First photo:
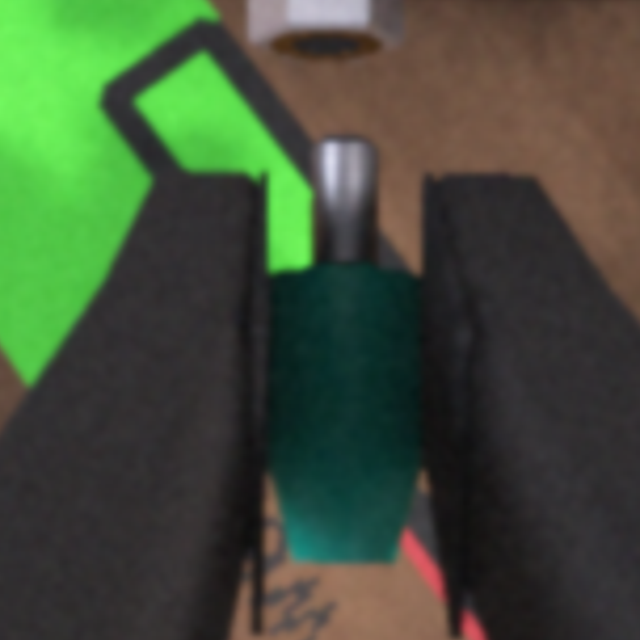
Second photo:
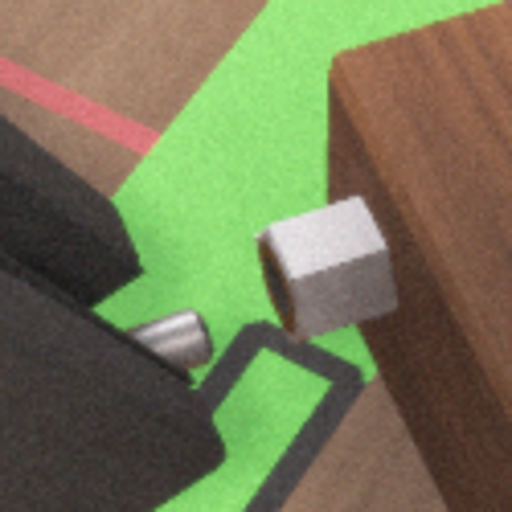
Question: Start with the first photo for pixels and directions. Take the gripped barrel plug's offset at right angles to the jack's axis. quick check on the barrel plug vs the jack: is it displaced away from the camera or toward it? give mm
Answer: away from the camera, 1.2 mm
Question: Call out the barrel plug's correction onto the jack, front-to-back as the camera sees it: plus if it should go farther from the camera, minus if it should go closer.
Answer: -1.2 mm
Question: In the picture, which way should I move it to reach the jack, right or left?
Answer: left
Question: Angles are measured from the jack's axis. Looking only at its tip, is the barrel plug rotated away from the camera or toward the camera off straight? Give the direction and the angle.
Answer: Toward the camera, 2°
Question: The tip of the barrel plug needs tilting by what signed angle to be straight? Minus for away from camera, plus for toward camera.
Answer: -2°
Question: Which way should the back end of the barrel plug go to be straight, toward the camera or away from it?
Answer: Toward the camera, by 2°.
